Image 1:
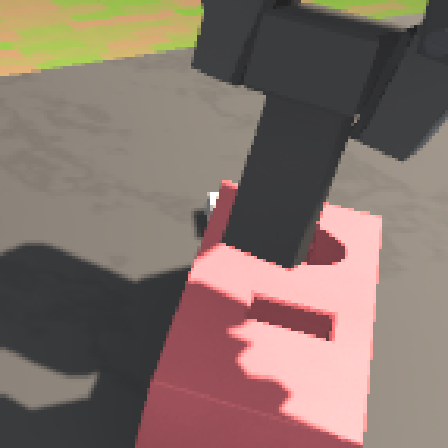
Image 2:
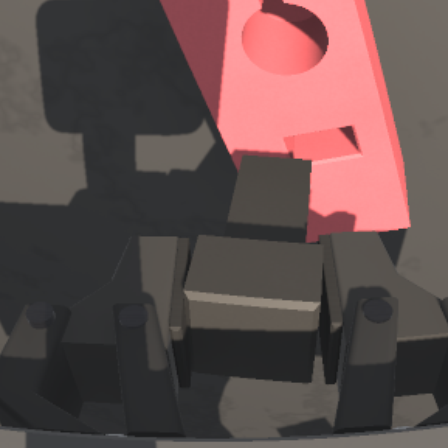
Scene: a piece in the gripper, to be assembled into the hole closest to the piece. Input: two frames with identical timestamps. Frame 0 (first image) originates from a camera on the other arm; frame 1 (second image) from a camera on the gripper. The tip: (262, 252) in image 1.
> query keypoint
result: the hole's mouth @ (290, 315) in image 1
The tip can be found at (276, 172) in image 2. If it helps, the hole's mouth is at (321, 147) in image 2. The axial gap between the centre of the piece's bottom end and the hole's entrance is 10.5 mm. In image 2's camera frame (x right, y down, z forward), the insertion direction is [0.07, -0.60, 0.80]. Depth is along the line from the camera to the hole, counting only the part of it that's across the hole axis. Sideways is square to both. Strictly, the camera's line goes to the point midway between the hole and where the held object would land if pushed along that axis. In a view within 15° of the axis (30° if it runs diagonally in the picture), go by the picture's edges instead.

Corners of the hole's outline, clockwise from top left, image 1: (253, 293), (334, 315), (330, 339), (247, 316)
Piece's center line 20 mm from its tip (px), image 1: (291, 164)
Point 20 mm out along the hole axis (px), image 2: (320, 211)
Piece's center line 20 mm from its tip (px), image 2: (268, 229)
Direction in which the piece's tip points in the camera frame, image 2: [0.10, -0.45, 0.89]
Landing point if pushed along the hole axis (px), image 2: (279, 140)
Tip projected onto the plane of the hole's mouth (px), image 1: (249, 292)
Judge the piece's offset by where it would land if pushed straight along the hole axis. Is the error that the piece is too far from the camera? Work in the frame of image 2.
No
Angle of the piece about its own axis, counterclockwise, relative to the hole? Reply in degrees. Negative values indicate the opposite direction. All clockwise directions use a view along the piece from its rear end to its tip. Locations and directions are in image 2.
-17
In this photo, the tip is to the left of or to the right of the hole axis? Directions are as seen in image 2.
Left
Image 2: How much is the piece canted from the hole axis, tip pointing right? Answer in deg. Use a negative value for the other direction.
2
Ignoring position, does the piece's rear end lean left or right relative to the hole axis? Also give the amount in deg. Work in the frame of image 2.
2° left
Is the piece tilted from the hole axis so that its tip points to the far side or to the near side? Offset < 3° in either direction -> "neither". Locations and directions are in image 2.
Far side
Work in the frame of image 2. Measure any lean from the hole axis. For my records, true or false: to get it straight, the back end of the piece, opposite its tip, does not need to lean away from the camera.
False
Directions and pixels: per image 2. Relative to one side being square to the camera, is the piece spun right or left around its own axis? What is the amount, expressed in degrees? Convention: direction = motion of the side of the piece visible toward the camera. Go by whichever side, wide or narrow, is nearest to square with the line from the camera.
5° left
